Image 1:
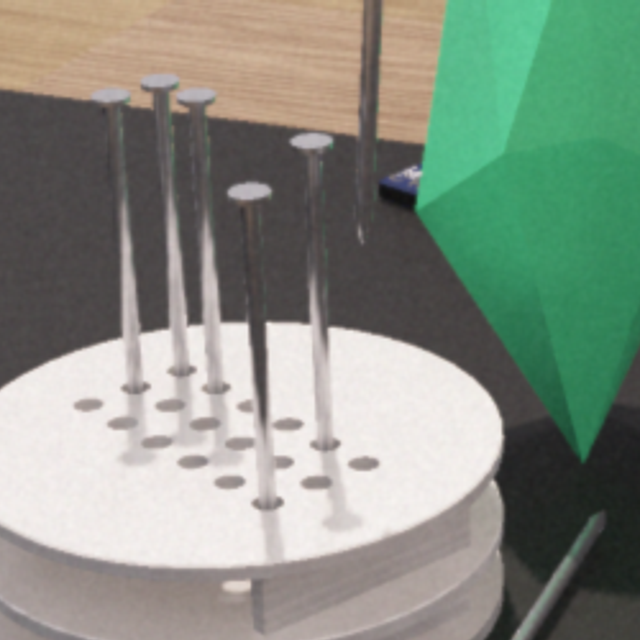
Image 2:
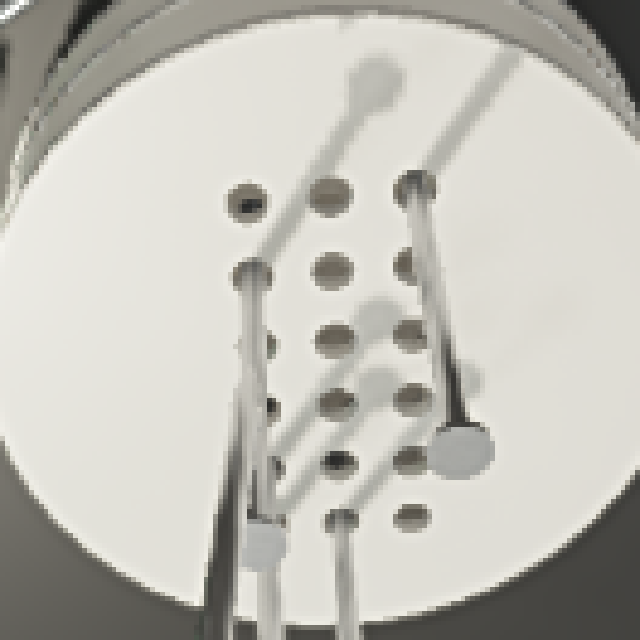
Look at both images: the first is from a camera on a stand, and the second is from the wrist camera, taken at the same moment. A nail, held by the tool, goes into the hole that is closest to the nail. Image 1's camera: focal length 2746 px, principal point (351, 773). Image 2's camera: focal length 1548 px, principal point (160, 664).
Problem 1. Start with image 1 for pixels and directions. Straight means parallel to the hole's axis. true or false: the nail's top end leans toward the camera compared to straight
false
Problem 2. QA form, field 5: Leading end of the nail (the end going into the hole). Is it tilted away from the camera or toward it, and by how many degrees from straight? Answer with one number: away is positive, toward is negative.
-2°
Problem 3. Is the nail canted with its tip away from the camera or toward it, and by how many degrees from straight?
Tip toward the camera, 2°
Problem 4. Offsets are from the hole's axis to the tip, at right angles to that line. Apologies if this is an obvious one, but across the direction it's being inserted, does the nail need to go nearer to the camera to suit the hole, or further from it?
further
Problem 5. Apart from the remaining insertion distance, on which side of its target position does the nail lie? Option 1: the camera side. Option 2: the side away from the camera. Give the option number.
1
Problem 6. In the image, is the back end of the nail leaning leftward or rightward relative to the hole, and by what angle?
Rightward, 4°
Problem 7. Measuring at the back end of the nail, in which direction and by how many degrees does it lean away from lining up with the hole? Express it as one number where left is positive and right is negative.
-4°
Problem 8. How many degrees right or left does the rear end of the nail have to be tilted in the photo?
4° left.
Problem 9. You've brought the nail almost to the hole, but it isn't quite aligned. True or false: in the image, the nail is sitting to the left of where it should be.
False
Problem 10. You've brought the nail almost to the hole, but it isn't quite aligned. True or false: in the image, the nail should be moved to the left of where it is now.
True
